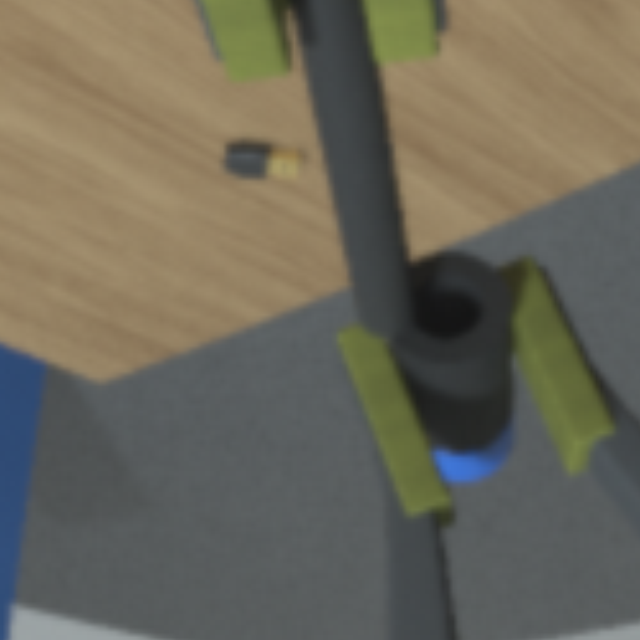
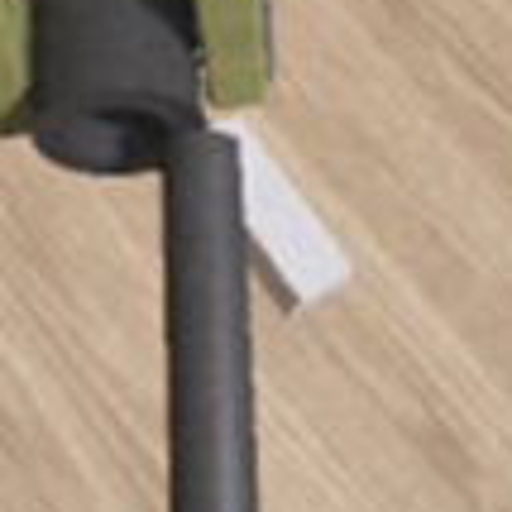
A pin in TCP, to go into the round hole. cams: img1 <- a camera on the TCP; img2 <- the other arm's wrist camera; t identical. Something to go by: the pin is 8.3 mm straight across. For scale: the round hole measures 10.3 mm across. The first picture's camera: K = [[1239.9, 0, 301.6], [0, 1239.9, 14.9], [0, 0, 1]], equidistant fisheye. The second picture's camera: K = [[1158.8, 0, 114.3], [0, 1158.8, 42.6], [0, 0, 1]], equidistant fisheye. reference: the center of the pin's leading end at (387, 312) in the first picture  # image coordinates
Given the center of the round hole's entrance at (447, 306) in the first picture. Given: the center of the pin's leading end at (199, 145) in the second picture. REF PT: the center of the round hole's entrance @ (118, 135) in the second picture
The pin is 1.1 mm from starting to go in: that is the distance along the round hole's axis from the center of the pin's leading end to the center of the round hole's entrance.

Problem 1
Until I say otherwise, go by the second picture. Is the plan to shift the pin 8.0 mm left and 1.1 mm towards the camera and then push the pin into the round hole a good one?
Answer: No. Swing the pin's tail end 7 deg towards the camera, pivoting on its leading end. Then make that move, and guide it straight in.
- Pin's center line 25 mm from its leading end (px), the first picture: (366, 196)
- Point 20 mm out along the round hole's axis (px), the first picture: (437, 232)
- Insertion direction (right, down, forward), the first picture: [0.16, 0.65, 0.75]
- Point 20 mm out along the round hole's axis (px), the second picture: (126, 324)
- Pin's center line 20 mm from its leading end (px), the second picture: (208, 343)
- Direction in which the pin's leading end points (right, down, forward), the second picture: [-0.01, -0.88, 0.47]
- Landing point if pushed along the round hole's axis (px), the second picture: (199, 135)
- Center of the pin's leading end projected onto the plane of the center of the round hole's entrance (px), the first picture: (388, 316)
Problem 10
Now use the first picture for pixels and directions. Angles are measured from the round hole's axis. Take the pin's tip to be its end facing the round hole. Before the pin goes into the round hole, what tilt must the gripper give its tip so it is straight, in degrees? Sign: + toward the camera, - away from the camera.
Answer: -7°
